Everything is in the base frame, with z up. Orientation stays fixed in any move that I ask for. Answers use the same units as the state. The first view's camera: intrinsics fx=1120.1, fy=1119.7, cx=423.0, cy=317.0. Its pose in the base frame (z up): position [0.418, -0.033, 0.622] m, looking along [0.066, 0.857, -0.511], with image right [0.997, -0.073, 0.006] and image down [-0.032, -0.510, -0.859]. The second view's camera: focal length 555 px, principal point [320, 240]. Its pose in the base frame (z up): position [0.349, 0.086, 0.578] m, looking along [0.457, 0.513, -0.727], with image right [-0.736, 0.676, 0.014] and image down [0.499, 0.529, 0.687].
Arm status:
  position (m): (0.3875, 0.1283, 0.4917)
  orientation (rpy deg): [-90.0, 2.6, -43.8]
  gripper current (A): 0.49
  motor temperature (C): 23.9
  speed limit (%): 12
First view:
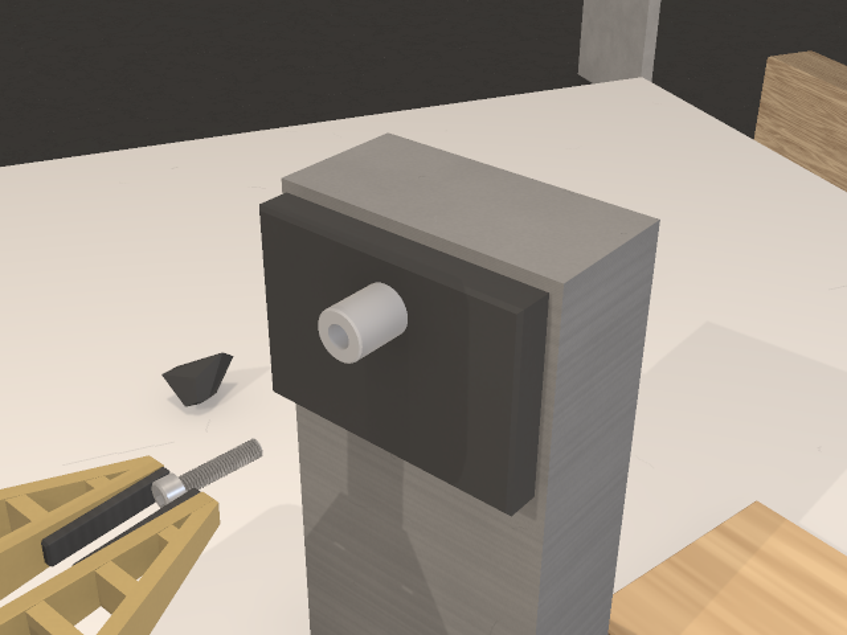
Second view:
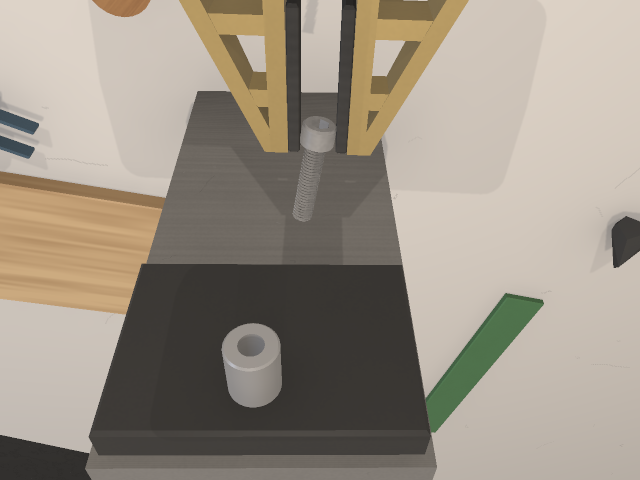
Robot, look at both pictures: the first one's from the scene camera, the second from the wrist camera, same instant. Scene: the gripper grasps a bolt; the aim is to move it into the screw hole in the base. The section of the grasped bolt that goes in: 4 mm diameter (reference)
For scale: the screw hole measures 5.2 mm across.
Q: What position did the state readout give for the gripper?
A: (0.3875, 0.1283, 0.4917)

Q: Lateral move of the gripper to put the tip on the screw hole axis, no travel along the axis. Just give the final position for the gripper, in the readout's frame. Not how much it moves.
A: (0.3943, 0.1218, 0.5136)
